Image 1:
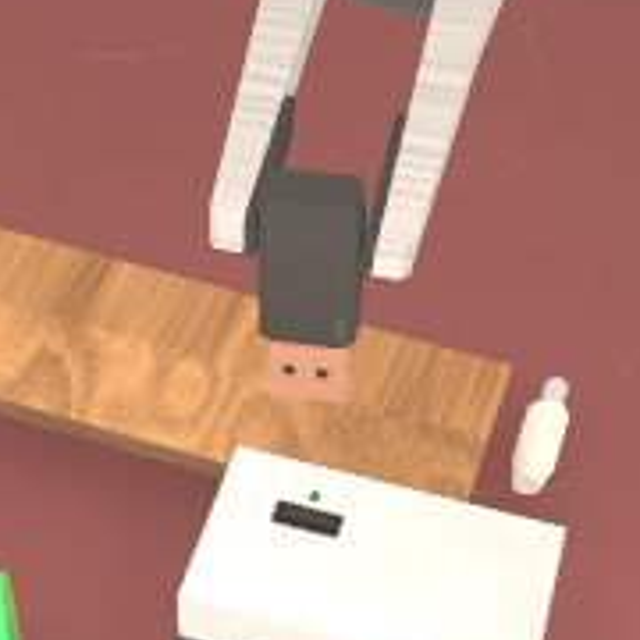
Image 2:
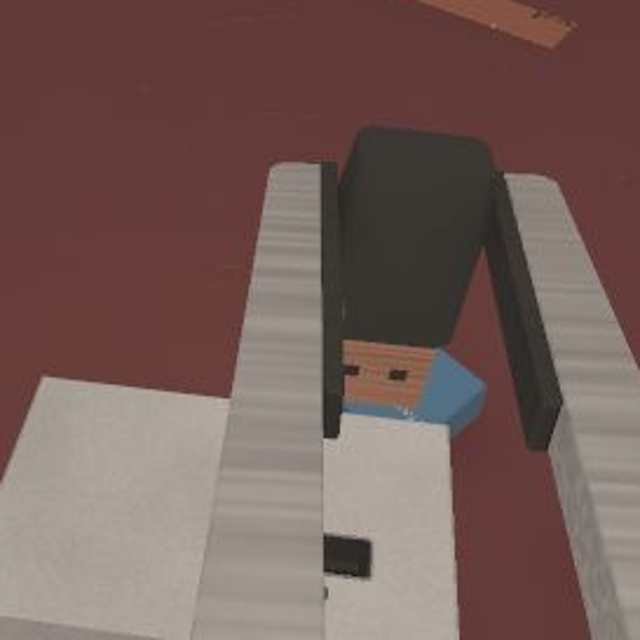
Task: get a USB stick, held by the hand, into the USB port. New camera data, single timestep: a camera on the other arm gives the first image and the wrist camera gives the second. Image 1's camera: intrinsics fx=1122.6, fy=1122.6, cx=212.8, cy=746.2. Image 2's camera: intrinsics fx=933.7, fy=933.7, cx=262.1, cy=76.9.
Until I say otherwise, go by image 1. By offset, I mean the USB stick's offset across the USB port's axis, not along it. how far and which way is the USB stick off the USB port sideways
3 mm left

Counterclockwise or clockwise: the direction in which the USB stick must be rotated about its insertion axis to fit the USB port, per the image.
clockwise

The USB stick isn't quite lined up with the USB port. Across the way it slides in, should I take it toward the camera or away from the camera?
away

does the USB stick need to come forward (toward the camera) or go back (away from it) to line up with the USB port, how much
back, 1 mm

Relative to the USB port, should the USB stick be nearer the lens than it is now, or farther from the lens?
Farther

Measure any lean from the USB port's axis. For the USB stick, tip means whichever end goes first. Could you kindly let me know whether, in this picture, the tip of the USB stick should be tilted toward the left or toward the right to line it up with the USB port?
The tip should be tilted toward the left.

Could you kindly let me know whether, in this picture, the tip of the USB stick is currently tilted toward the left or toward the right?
The tip is tilted toward the right.

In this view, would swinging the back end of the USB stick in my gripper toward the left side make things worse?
Yes
